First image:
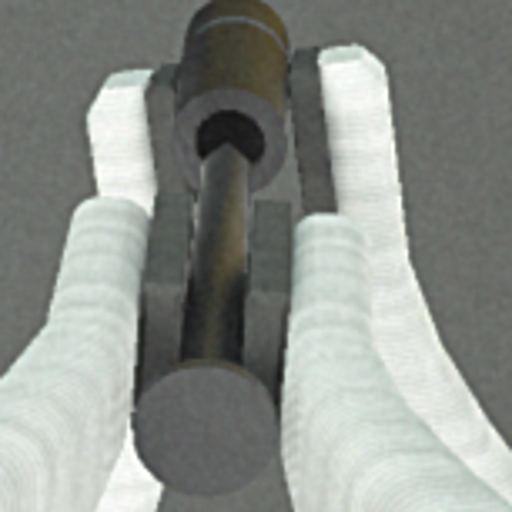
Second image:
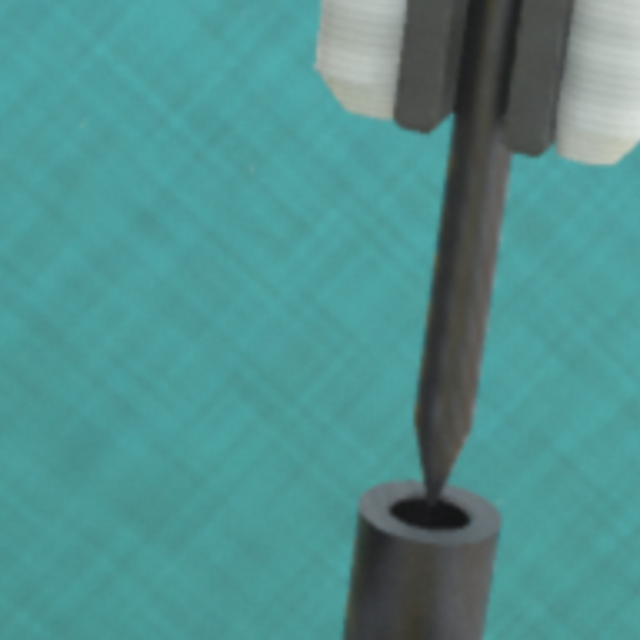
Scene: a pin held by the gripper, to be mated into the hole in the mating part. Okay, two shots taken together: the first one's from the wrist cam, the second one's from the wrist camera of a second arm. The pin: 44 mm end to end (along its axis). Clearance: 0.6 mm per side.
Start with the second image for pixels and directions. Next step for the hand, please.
It's lined up and straight, so push it straight in.
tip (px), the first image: (228, 146)
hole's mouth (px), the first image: (228, 143)
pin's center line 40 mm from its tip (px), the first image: (207, 402)
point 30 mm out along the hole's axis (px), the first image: (213, 321)
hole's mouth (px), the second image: (430, 511)
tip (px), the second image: (431, 504)
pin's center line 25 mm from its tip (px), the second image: (490, 82)
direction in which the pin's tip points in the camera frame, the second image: [-0.16, 0.88, 0.45]
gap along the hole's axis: 0 mm
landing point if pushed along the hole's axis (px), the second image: (430, 511)
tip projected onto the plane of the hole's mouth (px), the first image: (228, 143)
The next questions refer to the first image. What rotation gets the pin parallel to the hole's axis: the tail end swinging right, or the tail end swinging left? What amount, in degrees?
0°
